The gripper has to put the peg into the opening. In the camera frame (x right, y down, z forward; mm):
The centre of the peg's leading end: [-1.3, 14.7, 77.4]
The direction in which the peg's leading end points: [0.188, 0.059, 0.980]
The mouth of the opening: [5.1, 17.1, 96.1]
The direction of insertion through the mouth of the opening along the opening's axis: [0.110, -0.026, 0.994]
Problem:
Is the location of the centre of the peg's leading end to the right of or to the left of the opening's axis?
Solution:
Left
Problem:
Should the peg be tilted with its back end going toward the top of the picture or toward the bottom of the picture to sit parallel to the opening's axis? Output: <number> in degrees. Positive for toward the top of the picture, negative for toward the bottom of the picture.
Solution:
-4.8
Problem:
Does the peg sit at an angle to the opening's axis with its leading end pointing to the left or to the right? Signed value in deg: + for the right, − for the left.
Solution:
4.5
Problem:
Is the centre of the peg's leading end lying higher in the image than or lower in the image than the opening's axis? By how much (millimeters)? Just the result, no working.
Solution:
2.9 mm higher
